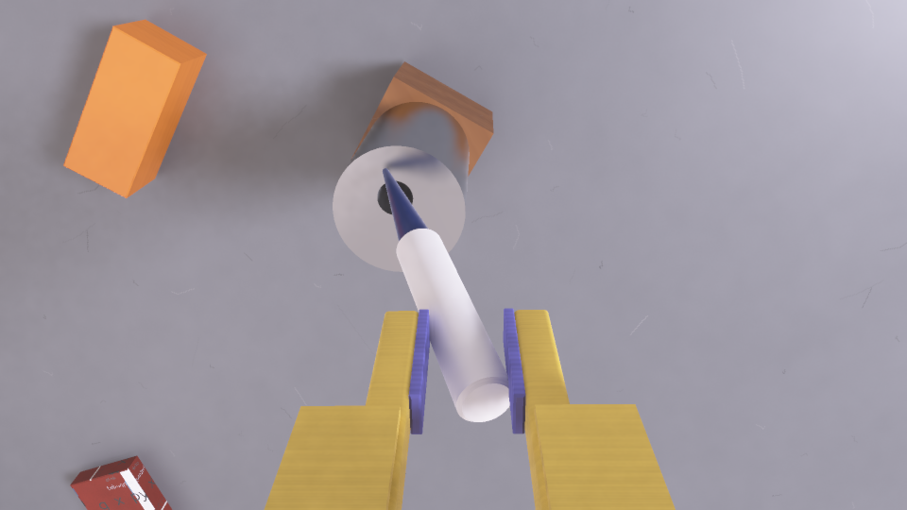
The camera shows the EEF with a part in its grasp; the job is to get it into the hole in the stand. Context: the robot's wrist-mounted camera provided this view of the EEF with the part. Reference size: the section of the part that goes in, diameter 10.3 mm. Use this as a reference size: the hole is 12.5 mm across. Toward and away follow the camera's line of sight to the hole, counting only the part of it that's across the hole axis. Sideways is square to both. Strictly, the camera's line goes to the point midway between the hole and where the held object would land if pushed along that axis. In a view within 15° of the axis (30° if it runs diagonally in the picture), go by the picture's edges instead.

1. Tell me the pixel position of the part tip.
[385, 171]
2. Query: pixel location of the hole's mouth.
[395, 198]
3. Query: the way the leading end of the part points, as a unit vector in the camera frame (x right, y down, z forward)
[-0.27, -0.55, 0.79]
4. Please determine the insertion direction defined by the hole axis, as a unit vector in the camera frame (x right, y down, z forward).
[0.04, -0.40, 0.92]
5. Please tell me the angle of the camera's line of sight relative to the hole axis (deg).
20°
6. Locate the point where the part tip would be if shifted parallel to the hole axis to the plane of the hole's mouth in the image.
[386, 168]
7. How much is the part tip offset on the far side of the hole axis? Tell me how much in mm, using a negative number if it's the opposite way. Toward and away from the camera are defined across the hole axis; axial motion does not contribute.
-9
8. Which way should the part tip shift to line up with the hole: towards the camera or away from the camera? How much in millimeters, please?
Away, 9 mm
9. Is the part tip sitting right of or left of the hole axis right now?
Left
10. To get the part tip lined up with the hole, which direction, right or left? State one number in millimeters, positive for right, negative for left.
6
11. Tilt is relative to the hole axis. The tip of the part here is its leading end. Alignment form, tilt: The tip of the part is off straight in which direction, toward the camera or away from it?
The tip is off straight by 4° toward the camera.
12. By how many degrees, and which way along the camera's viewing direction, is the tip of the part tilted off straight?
4° toward the camera
